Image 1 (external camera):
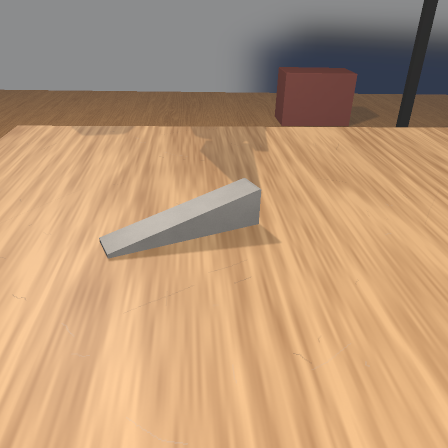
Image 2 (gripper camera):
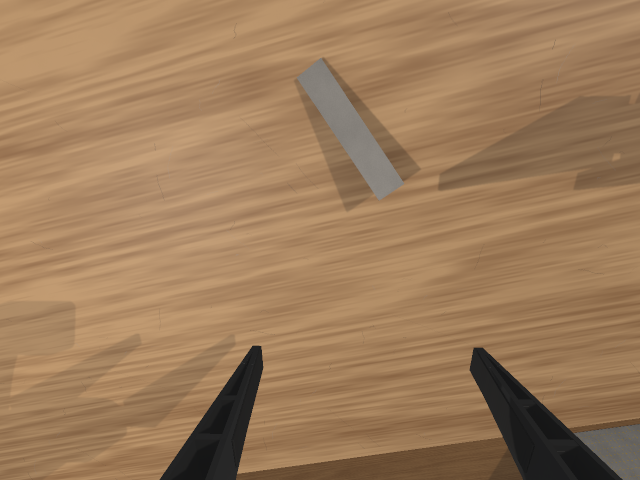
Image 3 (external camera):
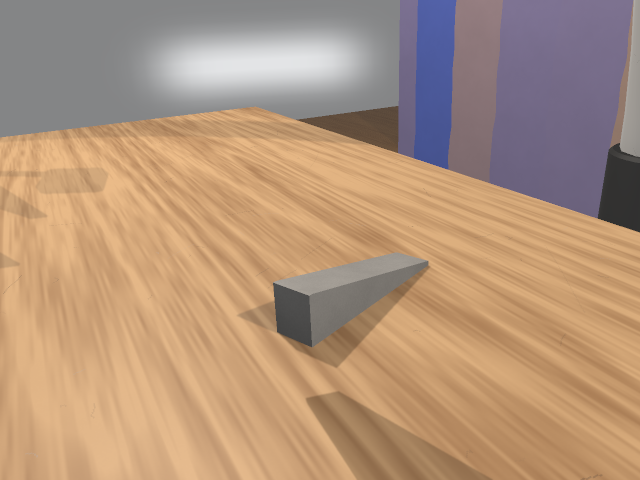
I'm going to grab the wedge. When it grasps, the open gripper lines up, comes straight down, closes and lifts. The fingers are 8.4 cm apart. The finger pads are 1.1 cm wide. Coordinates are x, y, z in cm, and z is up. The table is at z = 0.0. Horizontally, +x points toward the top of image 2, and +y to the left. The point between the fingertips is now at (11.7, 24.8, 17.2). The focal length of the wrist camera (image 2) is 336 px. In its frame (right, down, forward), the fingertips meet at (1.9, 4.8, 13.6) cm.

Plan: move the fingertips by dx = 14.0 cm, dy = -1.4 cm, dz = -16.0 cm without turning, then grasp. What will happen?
The fingers miss it, and close on air.
